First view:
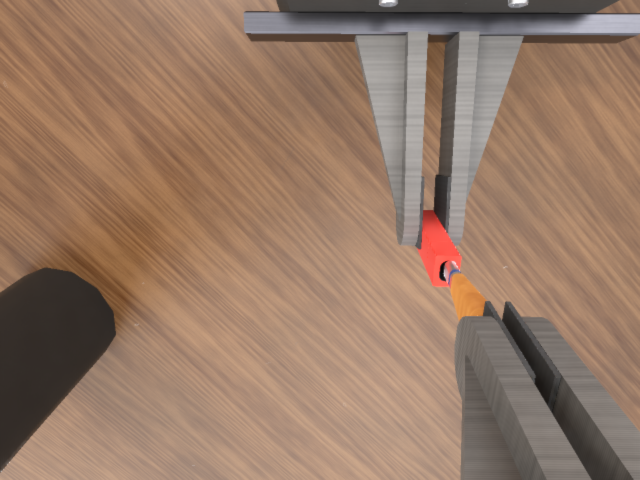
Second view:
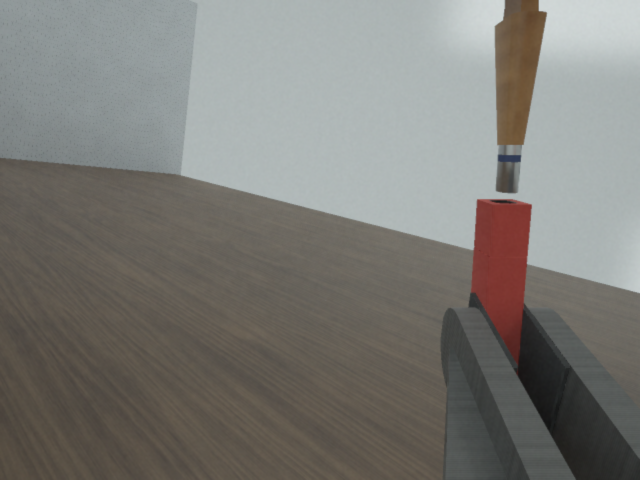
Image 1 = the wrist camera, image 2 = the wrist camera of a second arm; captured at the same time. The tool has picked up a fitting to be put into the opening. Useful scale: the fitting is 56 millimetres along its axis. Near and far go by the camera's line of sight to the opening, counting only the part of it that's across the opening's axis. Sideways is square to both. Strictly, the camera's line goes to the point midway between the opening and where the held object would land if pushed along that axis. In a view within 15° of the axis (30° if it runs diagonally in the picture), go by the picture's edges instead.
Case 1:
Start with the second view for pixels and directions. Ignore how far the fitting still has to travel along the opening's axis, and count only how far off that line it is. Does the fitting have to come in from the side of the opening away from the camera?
No

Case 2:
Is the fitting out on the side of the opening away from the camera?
No
